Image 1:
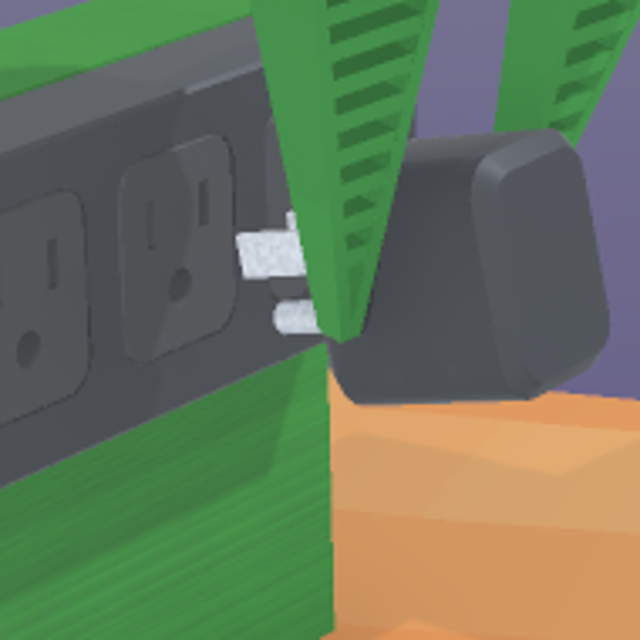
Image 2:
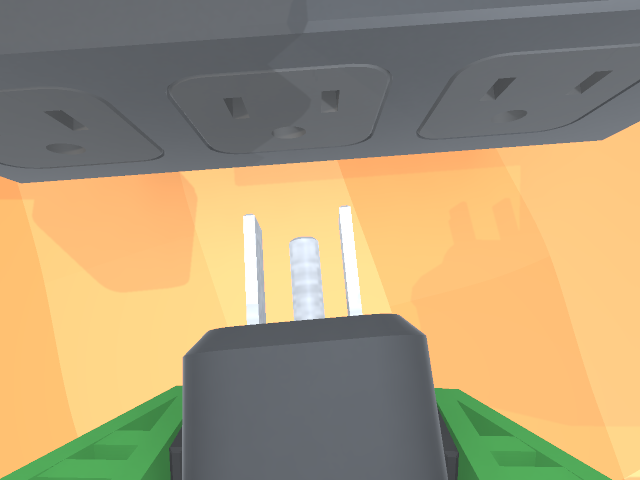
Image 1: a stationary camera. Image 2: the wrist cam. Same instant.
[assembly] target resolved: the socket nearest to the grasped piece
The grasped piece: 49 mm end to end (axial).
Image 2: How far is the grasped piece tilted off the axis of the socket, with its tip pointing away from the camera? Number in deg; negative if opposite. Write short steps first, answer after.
If it were straight, the grasped piece would be seen about 83° from end-on
It's seen about 71° from end-on
Its back end leans 83 - 71 = 12° nearer to the camera, so its tip points further from the camera
=> 12

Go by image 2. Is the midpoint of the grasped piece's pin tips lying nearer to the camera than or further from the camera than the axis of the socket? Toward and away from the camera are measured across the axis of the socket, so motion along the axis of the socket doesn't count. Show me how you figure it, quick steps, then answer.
Image 2: tip at [300, 228], socket at [286, 119]
Image 1: tip at [273, 278], socket at [179, 248]
Let g be the gap along the axis, d the offset away from image 2's camera, and s the offset to the right in image 2
s ≈ 1.0 mm
In image 2 it looks 15.9 mm out along the axis: 0.93 g + 0.36 d = 15.9
In image 1 it looks 1.9 mm across the axis (down is positive): 0.95 d - 0.31 s = 1.9
Solving: g = 16.2 mm, d = 2.3 mm
=> Further

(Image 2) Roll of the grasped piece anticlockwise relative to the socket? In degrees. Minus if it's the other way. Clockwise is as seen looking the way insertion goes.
1
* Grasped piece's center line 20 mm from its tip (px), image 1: [386, 272]
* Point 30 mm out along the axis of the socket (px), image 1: [348, 279]
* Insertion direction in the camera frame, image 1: [-0.85, -0.20, 0.49]
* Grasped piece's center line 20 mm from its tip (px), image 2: [311, 366]
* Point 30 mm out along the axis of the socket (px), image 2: [300, 323]
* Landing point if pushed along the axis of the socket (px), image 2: [293, 124]
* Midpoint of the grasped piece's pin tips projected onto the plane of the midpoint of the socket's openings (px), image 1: [183, 262]
